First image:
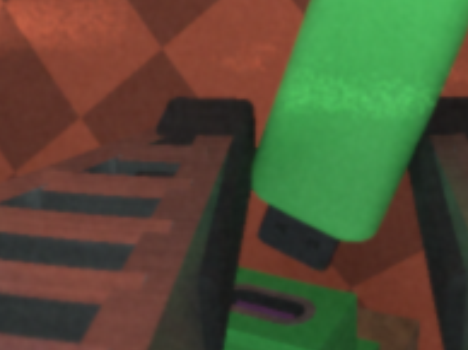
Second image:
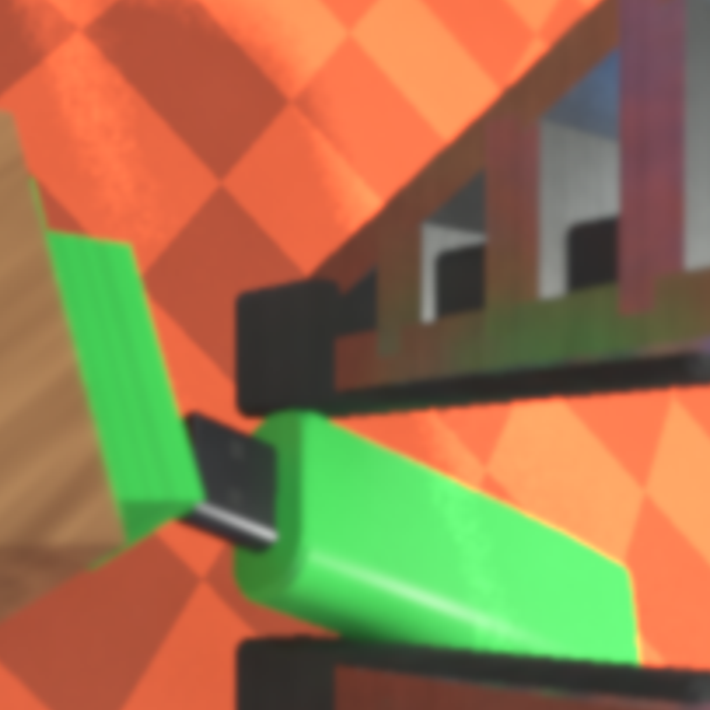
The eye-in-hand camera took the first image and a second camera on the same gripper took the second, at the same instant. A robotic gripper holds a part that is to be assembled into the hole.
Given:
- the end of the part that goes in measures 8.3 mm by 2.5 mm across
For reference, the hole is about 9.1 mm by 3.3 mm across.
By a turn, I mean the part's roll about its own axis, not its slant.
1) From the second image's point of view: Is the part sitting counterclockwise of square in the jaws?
yes

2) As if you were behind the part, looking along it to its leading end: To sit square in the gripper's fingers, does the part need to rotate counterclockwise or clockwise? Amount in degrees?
counterclockwise, 21.6 degrees
